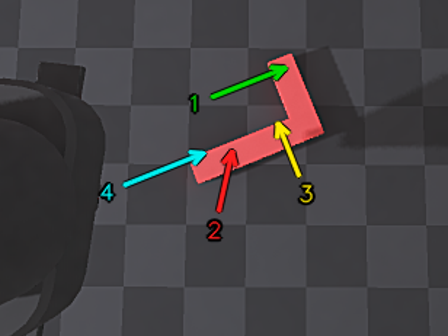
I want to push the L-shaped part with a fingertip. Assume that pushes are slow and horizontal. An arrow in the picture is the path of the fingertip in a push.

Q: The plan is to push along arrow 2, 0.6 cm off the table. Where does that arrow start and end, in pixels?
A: From [218, 210] to [232, 151]

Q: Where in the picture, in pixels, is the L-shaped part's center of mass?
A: [267, 127]

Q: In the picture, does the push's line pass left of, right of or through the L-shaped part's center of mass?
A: Left of it

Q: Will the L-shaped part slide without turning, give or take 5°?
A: No
